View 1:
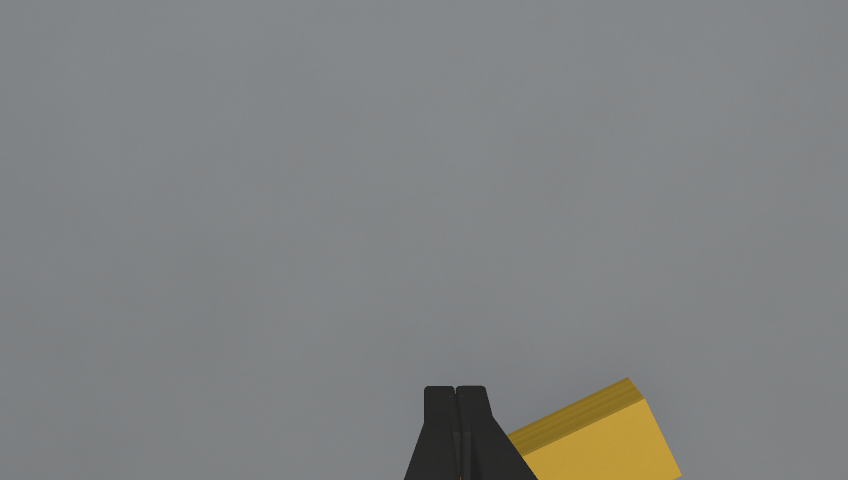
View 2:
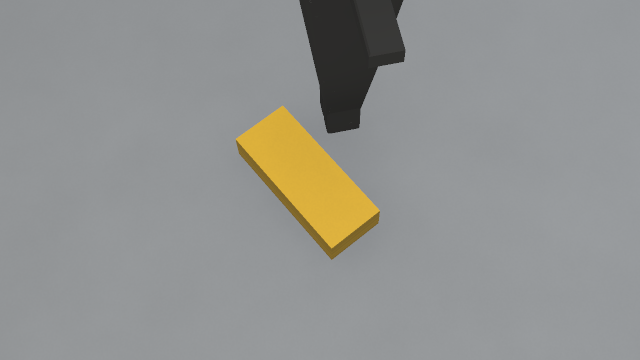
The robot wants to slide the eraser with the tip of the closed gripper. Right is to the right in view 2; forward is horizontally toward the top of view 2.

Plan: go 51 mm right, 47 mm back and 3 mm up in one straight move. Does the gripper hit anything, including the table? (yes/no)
no
